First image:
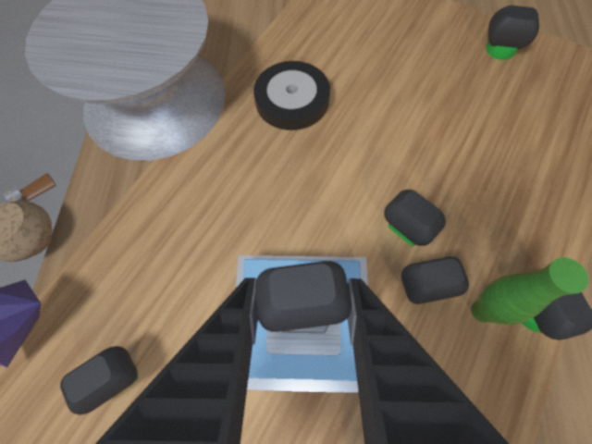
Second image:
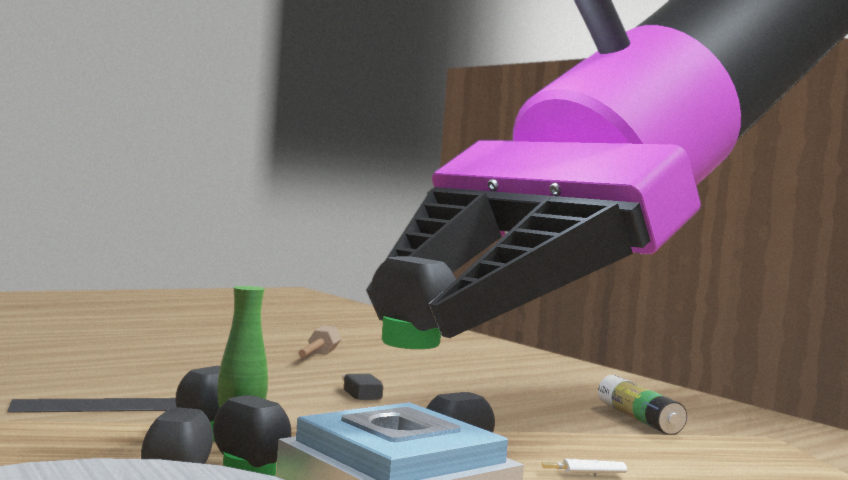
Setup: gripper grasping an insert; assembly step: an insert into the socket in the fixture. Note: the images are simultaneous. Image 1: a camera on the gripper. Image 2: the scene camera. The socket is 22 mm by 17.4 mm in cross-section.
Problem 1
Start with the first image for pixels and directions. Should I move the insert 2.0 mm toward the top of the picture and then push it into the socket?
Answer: No. Roll the insert 8° clockwise, as seen from its rear end. Then make that move, and slide it straight in.
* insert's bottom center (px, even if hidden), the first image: [303, 308]
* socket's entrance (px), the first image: [303, 316]
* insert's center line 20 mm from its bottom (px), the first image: [302, 295]
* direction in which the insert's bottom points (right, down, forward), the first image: [0.04, 0.43, 0.90]
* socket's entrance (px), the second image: [400, 421]
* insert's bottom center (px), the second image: [410, 343]
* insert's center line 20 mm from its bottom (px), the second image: [414, 289]
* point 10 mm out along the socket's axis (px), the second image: [402, 394]
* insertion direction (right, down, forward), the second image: [-0.07, 1.00, 0.06]
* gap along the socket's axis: 28.9 mm
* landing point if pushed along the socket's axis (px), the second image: [405, 420]
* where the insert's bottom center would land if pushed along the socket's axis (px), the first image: [303, 320]
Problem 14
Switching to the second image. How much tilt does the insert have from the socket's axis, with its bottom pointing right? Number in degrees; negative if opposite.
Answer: 1
